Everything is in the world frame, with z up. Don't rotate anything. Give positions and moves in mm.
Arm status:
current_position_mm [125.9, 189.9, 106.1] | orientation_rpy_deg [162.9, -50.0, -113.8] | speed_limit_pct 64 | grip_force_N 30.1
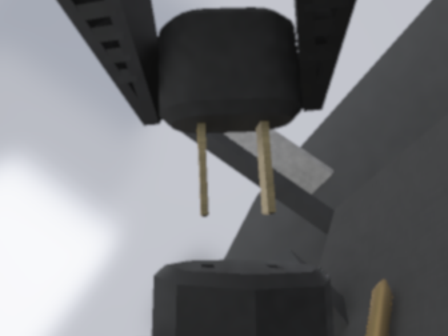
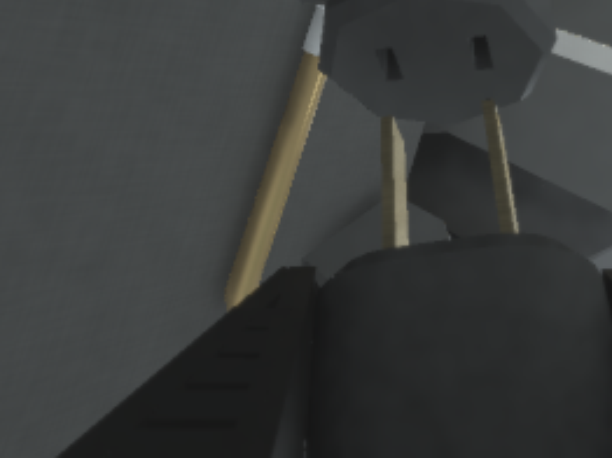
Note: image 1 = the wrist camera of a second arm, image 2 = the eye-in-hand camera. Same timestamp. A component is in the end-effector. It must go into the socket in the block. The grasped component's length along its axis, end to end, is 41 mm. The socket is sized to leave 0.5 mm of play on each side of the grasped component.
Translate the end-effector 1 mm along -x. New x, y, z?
[124.9, 189.9, 106.1]
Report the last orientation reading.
[162.9, -50.0, -113.8]
